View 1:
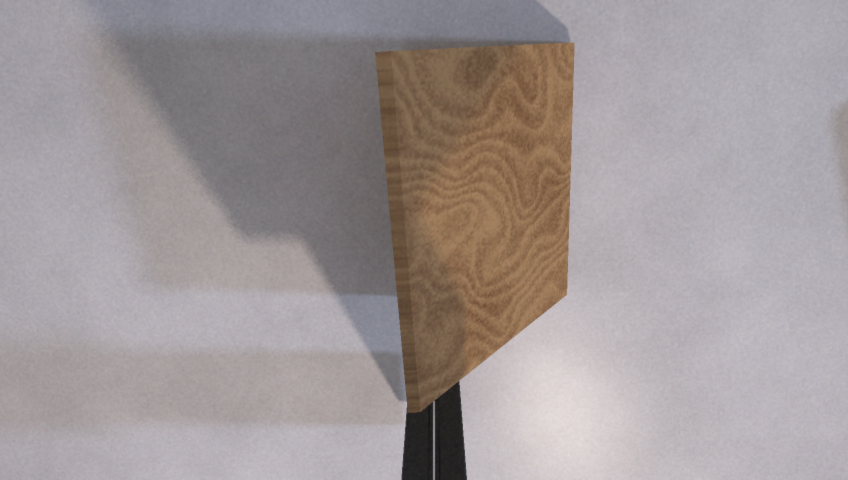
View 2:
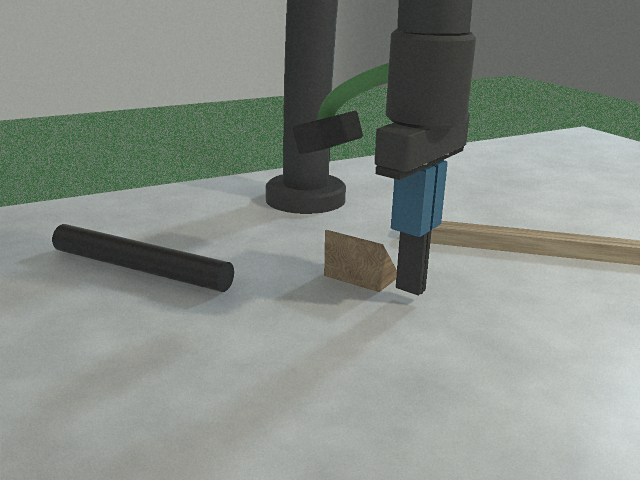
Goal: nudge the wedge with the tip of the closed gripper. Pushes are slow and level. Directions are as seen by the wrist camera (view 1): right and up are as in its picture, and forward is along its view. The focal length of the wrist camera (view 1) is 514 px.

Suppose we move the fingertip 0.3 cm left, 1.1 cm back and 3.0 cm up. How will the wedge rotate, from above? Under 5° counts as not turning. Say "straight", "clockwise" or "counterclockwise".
clockwise

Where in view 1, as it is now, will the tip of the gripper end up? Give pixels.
(419, 289)

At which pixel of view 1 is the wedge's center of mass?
(468, 199)

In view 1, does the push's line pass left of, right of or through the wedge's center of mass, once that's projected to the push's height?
Left of it
